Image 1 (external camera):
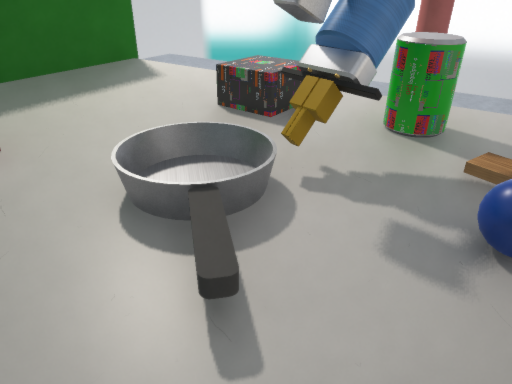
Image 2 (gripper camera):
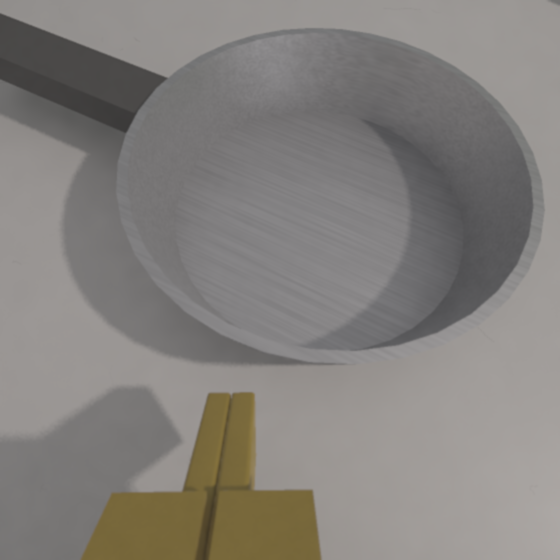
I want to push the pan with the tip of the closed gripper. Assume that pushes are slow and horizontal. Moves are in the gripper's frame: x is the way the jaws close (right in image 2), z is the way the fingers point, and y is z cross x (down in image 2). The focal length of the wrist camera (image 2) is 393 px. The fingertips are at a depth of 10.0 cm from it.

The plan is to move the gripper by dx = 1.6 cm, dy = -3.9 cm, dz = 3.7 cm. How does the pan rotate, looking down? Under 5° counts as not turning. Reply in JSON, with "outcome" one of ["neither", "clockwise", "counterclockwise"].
{"outcome": "neither"}

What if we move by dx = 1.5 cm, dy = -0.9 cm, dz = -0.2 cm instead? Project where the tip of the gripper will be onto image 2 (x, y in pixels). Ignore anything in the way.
(292, 396)
